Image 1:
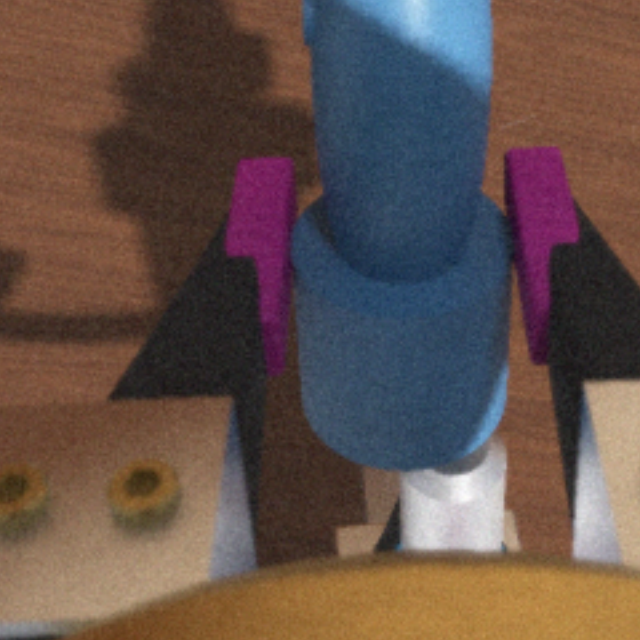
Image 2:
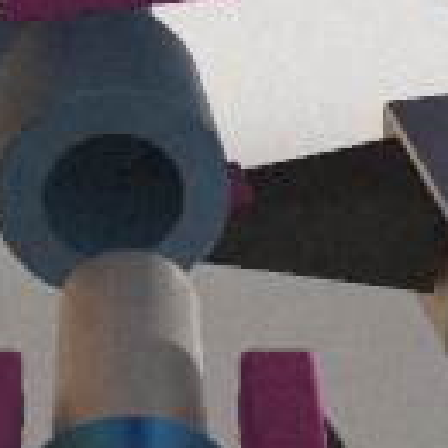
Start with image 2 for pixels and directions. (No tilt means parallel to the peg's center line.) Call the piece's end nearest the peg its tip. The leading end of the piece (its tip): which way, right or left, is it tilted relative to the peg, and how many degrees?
Right, 4.8°
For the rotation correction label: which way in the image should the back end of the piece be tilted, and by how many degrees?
Right, 4.8°
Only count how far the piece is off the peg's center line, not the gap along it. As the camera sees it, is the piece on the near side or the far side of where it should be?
the near side
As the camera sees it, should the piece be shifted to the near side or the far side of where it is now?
the far side
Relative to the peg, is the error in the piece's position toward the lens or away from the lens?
Toward the lens
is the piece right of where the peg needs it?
no
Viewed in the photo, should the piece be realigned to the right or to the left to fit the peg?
Right
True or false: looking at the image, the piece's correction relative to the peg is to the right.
True
